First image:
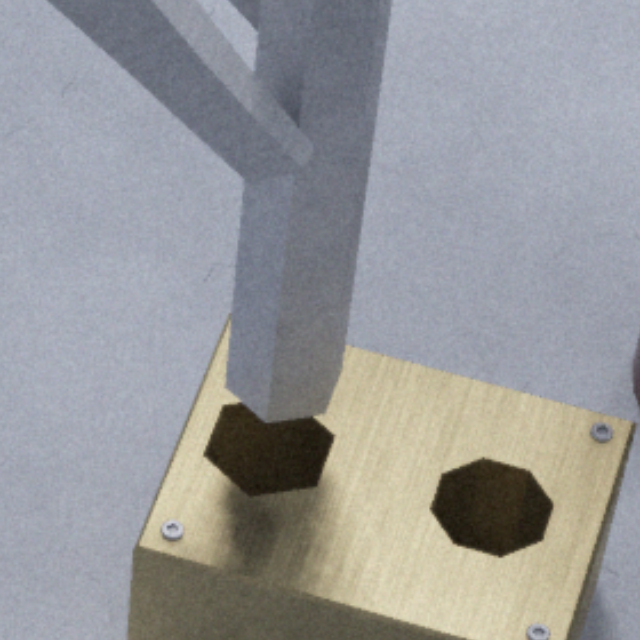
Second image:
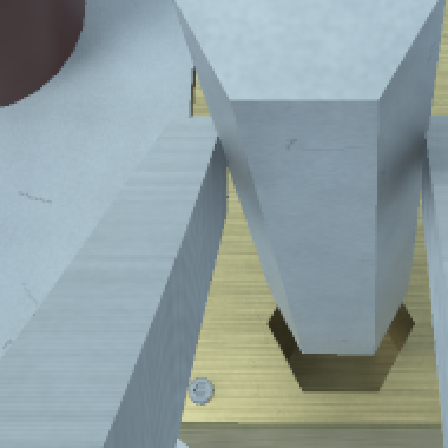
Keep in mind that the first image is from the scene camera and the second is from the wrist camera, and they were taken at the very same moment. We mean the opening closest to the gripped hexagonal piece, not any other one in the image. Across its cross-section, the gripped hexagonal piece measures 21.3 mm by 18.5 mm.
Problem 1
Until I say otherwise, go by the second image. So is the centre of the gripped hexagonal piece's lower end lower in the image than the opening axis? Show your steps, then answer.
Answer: Bottom at (338, 290), opening at (341, 323)
Gap along the axis ≈ 19.8 mm
Pushed straight in, it lands at (341, 316)
Its miss has a component of 6.9 px up in the image
Scale that way ≈ 6.23 px/mm
Offset = 6.9 / 6.23 = 1.1 mm
Answer: no
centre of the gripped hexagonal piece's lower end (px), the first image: (283, 378)
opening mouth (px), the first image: (269, 445)
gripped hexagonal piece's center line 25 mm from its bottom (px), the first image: (294, 286)
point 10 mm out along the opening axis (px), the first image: (273, 411)
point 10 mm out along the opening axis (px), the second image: (339, 311)
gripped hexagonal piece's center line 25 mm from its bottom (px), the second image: (334, 250)
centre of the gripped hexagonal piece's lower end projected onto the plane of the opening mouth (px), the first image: (275, 447)
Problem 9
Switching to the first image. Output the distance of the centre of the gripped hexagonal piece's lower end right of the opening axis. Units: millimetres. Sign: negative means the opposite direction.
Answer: 1.1
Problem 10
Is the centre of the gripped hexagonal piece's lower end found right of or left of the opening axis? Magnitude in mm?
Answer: 1.1 mm right
